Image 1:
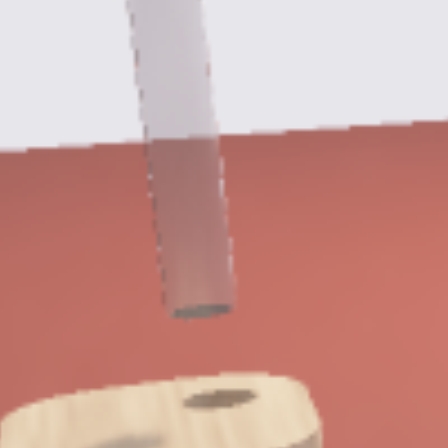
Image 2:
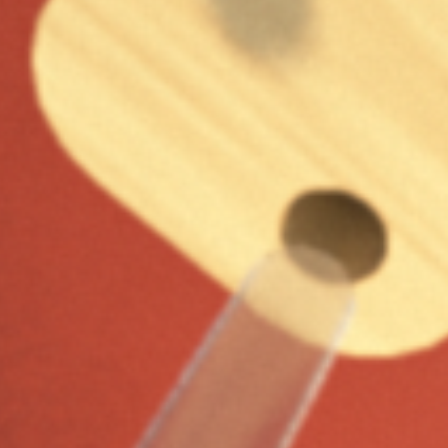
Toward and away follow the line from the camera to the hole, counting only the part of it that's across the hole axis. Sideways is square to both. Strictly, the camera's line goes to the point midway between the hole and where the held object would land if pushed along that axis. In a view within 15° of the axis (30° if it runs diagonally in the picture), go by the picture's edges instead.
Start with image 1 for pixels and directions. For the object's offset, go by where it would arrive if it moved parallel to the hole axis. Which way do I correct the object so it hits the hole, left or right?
right

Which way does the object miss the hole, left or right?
left

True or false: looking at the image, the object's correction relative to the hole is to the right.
True
